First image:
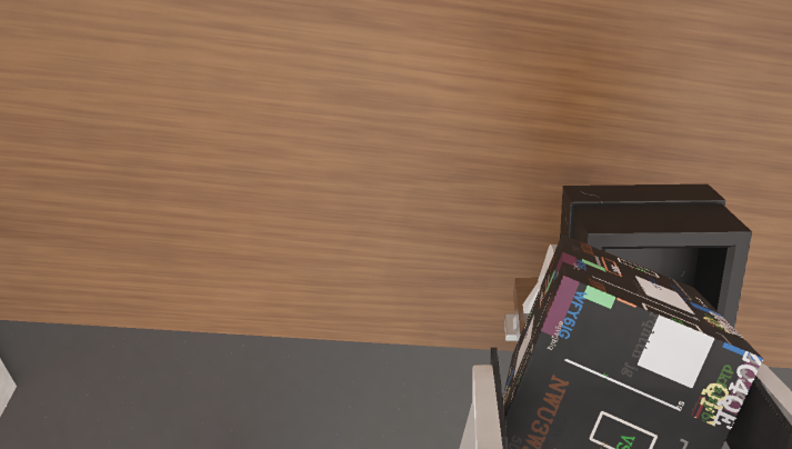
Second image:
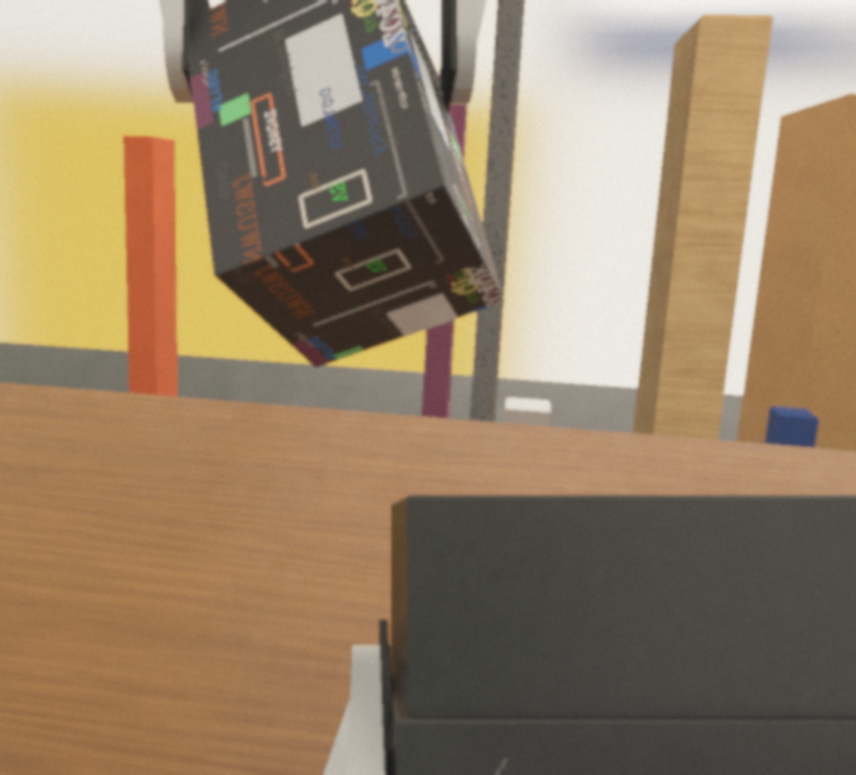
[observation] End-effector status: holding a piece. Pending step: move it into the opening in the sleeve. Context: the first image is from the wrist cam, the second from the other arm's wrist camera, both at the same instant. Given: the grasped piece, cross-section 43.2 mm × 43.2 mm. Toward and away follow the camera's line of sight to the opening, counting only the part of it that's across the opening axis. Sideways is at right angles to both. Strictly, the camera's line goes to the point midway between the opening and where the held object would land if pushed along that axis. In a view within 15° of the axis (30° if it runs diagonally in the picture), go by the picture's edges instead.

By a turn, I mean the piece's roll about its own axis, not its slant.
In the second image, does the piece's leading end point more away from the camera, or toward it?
Toward

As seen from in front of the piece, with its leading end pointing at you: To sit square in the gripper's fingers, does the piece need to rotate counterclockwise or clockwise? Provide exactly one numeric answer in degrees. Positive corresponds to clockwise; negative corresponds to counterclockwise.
22

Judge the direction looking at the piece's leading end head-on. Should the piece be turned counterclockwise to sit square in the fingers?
No

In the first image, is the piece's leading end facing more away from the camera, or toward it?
Away
